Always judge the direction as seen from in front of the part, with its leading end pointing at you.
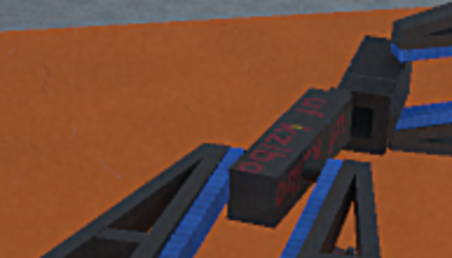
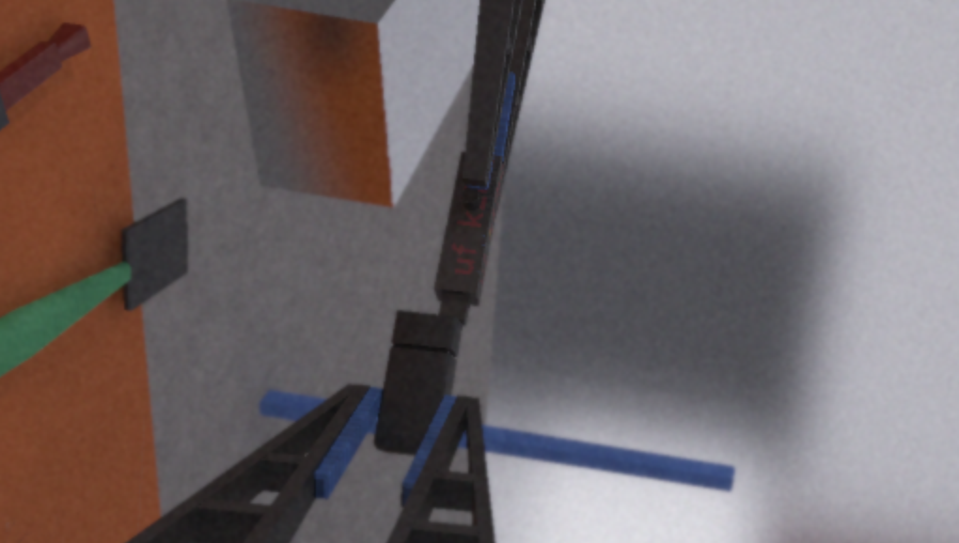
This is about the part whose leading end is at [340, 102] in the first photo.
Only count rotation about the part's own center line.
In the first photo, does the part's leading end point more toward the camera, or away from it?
away
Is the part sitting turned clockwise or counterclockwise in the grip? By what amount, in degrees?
0°
